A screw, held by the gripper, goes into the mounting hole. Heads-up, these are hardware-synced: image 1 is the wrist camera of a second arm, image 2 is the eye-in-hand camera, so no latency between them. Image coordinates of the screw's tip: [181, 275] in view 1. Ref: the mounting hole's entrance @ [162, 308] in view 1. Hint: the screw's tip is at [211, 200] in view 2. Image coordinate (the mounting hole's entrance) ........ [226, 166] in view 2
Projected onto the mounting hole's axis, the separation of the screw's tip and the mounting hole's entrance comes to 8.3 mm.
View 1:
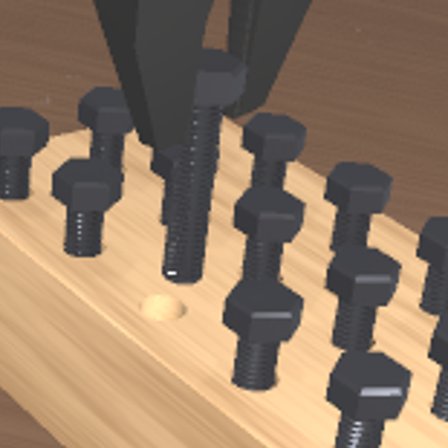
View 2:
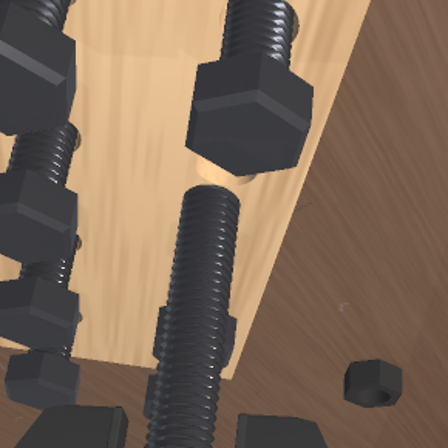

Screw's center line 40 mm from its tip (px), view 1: [205, 81]
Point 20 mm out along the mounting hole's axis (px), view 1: [172, 216]
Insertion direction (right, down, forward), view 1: [-0.16, 0.88, 0.45]
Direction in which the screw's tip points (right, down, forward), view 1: [-0.16, 0.88, 0.45]
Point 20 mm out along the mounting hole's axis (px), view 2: [211, 286]
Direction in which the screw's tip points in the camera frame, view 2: [0.07, -0.87, 0.48]
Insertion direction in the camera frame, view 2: [0.07, -0.87, 0.48]
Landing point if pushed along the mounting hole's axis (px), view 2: [218, 152]
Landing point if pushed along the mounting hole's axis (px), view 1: [177, 312]
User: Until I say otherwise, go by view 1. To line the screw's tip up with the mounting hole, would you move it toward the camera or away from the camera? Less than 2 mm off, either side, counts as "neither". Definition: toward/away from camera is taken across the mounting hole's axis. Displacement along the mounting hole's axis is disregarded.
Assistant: neither
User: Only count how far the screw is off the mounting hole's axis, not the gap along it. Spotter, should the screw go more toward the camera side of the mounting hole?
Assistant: No
